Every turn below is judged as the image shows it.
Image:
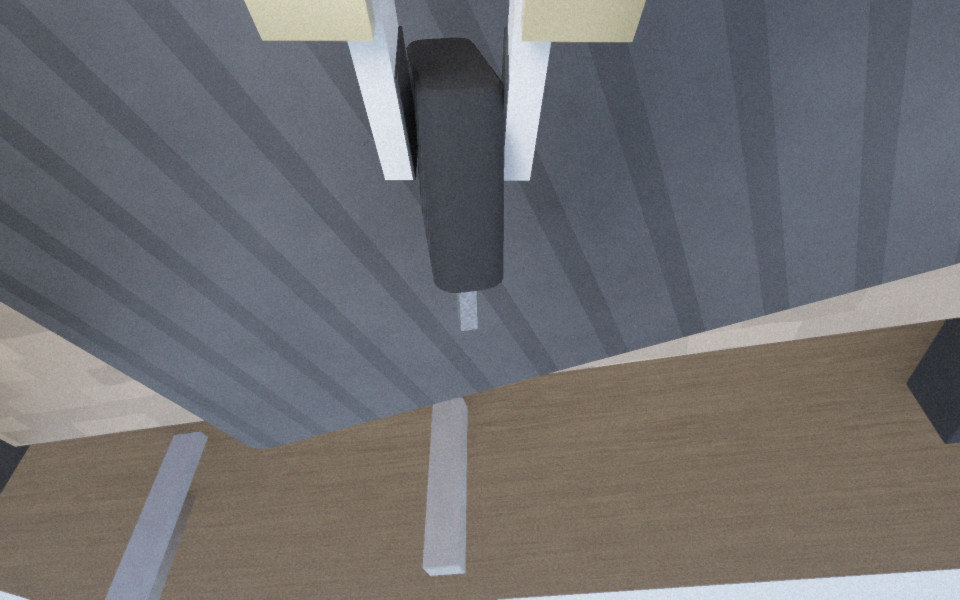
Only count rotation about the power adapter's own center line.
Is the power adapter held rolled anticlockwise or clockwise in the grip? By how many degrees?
Anticlockwise, 9°

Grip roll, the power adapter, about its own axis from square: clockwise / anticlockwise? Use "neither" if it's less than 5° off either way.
Anticlockwise
